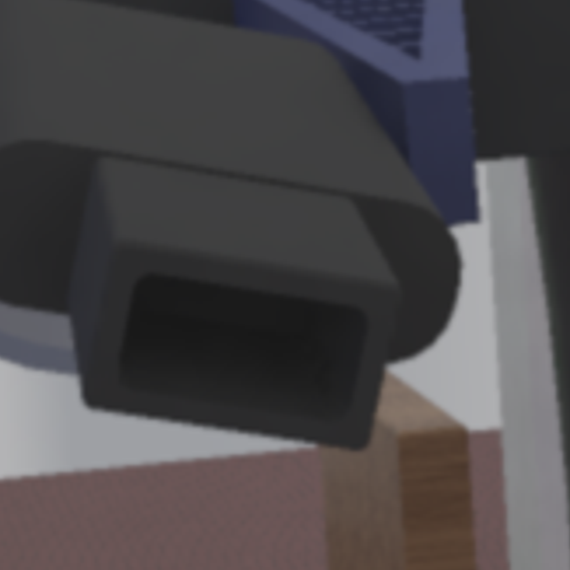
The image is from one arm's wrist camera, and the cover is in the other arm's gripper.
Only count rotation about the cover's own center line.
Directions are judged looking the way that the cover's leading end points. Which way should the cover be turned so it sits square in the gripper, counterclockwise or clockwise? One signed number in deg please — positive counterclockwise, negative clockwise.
-16
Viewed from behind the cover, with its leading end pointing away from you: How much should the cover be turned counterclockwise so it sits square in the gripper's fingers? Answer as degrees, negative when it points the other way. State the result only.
-16
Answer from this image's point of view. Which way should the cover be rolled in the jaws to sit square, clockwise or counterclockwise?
counterclockwise
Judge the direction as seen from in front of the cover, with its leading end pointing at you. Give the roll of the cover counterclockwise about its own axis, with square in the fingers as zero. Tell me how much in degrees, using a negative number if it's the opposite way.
-16
